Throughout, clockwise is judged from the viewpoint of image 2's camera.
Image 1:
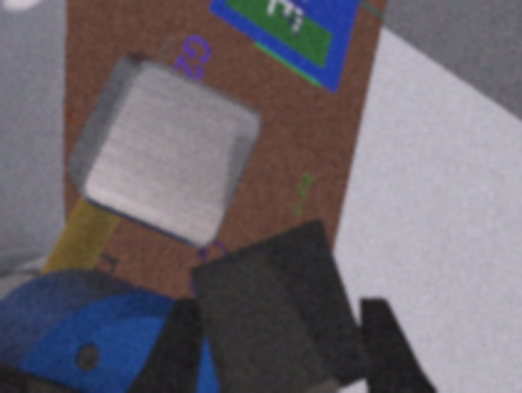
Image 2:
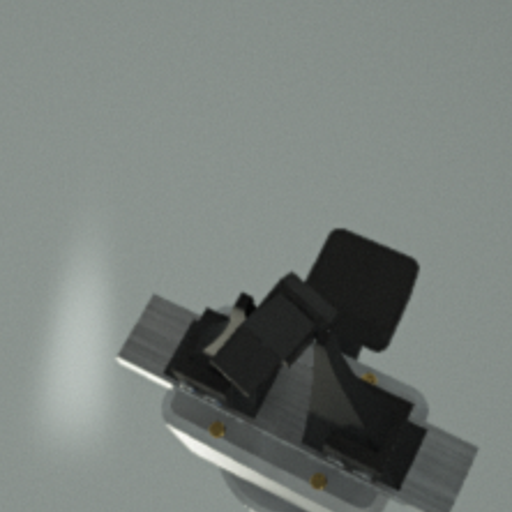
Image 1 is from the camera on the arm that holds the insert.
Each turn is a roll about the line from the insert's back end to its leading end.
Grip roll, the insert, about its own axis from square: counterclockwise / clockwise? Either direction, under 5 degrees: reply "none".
clockwise

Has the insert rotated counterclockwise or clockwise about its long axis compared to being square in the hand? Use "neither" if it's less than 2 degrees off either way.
clockwise
